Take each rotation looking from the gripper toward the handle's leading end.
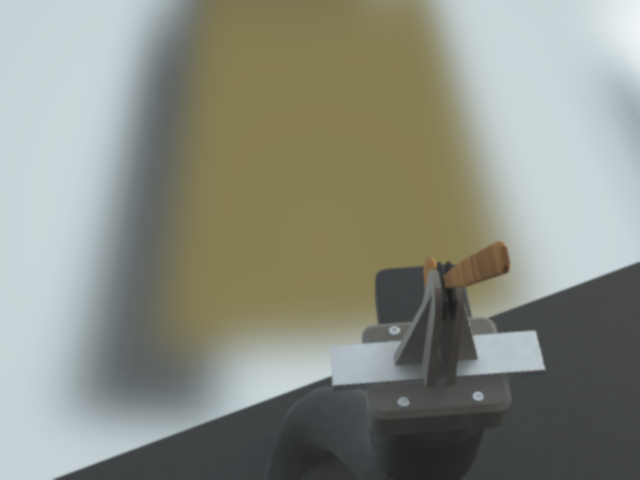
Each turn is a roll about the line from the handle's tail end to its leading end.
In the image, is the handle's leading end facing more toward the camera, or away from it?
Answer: toward
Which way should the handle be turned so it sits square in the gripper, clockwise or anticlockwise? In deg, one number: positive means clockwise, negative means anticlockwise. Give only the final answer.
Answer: -6
